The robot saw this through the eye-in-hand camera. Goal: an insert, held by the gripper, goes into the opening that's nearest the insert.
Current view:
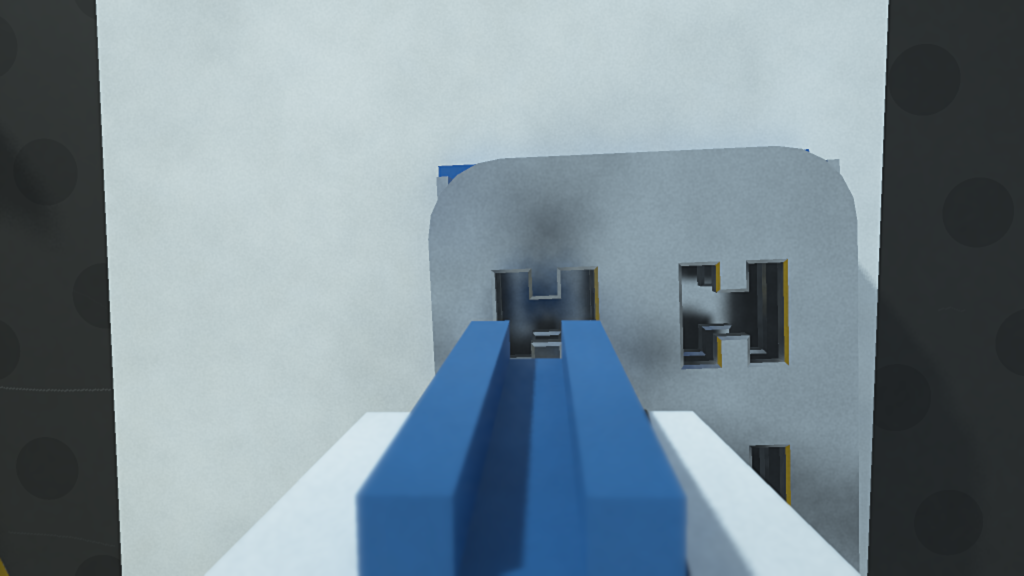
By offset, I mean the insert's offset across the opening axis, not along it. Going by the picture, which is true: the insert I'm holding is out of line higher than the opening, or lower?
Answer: lower
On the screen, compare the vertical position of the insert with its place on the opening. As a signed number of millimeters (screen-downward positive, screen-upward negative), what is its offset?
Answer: +5.3 mm
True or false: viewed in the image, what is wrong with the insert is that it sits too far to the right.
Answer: False
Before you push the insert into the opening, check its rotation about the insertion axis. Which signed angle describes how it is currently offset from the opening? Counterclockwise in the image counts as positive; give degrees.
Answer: -2°
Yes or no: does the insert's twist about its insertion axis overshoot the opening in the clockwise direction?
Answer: Yes
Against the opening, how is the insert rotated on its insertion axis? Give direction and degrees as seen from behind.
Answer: Clockwise 2°
